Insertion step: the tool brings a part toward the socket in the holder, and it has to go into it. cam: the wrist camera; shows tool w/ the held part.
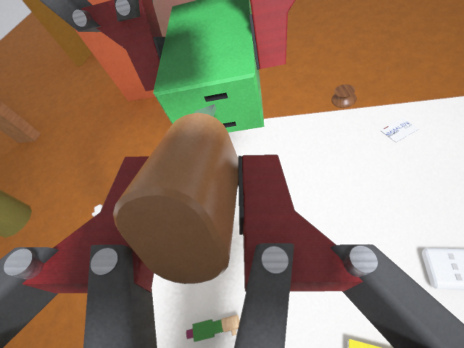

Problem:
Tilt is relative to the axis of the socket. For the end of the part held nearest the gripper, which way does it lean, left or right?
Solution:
left
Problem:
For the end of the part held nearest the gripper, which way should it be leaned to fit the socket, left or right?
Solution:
right
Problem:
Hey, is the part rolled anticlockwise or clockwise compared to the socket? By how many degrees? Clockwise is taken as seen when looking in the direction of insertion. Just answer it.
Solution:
Anticlockwise, 8 deg
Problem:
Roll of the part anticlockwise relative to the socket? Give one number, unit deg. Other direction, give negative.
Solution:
8
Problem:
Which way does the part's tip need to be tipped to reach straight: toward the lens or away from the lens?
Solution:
Toward the lens, by 24°.
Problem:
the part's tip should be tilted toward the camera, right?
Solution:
yes
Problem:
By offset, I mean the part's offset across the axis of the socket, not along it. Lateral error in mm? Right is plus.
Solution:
-2 mm
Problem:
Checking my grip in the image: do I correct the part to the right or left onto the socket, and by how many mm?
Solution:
Right, 2 mm
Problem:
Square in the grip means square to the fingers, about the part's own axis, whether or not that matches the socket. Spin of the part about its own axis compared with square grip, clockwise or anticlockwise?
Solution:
Anticlockwise
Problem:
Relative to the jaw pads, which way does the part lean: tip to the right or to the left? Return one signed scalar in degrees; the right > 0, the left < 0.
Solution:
5
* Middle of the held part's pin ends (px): [214, 128]
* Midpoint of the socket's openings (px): [221, 112]
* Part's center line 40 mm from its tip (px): [182, 216]
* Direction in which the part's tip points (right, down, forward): [0.09, -0.55, 0.83]
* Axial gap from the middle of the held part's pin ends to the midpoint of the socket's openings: 6 mm
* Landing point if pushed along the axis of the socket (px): [214, 113]
